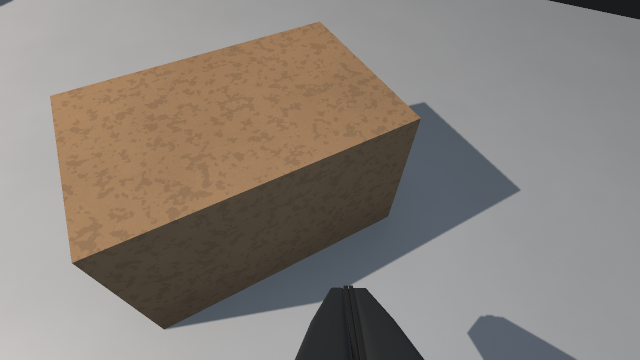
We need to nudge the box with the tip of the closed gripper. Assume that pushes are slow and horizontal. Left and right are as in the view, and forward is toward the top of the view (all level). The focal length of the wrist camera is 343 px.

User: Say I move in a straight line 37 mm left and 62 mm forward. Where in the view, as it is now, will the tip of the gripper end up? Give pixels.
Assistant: (252, 150)

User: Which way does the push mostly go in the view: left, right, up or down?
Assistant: up

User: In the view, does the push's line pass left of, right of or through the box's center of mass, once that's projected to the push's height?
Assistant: Through it

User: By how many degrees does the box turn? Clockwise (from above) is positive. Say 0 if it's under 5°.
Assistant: 0

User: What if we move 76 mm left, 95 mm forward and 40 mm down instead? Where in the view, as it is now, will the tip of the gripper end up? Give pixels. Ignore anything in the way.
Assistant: (201, 153)

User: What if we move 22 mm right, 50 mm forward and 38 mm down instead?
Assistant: (381, 222)
